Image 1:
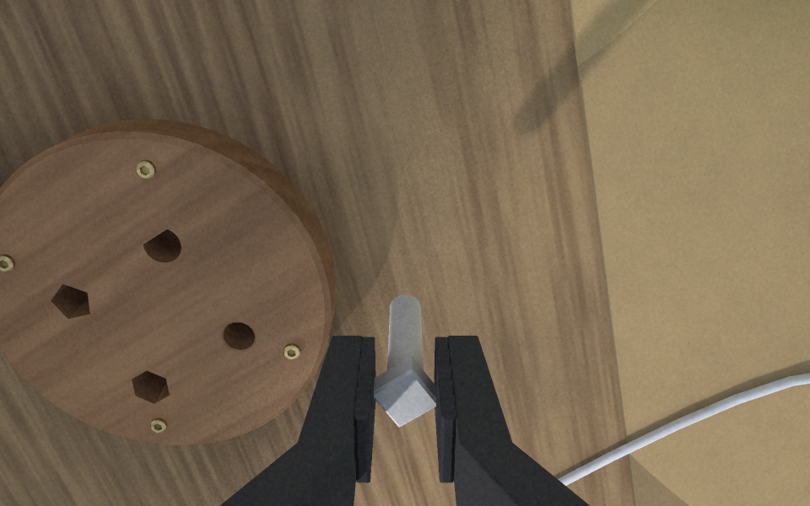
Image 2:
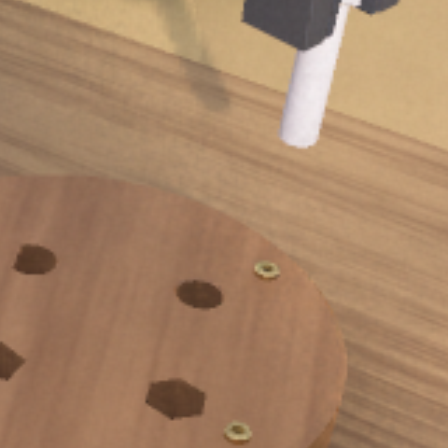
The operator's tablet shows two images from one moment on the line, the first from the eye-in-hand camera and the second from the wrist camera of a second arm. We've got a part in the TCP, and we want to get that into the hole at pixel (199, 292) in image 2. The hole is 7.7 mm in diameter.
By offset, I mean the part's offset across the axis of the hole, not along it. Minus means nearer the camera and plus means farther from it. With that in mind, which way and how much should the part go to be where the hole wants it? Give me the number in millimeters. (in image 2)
-40.7 mm
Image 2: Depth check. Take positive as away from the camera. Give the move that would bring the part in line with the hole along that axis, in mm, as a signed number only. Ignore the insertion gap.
-40.7
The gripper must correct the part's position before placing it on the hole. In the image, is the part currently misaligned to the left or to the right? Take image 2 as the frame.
To the right
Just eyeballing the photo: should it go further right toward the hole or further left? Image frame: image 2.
It should go further left.
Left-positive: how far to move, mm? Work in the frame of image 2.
10.6 mm
